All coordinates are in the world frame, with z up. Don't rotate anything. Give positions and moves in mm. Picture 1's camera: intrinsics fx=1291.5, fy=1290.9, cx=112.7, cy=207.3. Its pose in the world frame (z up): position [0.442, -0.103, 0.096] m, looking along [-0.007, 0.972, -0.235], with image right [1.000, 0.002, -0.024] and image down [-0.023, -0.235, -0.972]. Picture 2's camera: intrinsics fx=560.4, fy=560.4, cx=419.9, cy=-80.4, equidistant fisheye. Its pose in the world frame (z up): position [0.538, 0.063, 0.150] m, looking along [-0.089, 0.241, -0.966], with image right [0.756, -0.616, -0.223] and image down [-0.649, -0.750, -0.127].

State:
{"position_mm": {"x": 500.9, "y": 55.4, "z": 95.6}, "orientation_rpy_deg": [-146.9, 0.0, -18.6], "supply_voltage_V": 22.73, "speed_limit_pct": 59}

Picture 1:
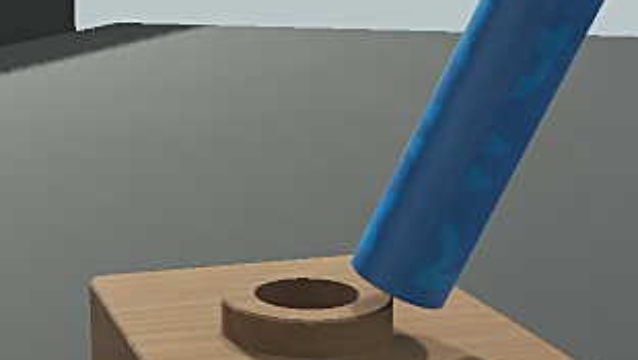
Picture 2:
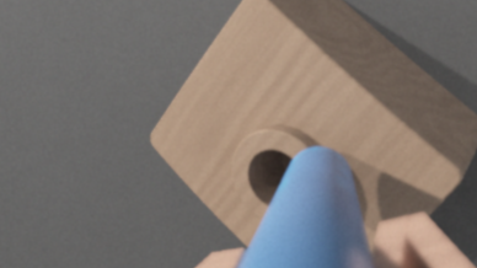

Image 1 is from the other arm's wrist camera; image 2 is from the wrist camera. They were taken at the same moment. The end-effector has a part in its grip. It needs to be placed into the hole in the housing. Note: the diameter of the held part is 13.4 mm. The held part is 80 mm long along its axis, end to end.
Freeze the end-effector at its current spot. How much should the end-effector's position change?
{"x": 0.0, "y": 0.0, "z": 0.0}
